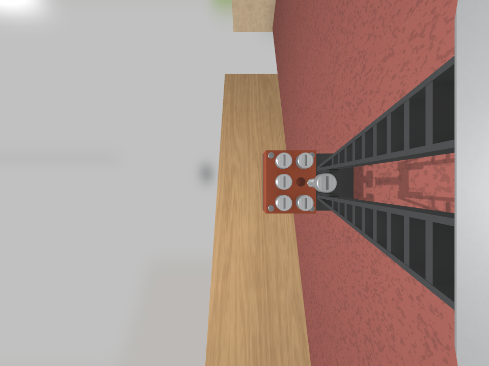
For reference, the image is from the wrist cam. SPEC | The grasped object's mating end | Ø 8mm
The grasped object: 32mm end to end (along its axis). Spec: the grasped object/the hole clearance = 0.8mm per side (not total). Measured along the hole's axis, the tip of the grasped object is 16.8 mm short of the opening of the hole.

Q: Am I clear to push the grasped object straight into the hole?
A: No. Shift the grasped object 1 mm toward the top of the picture and 5 mm nearer to the camera. Then push it straight in.
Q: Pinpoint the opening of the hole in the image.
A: x=300, y=181
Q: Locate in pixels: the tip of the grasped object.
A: x=311, y=182
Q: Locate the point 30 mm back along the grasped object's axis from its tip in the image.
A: x=325, y=182
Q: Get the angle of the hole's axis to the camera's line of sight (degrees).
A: 17 degrees
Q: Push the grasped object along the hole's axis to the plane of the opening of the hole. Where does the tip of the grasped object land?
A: x=305, y=182
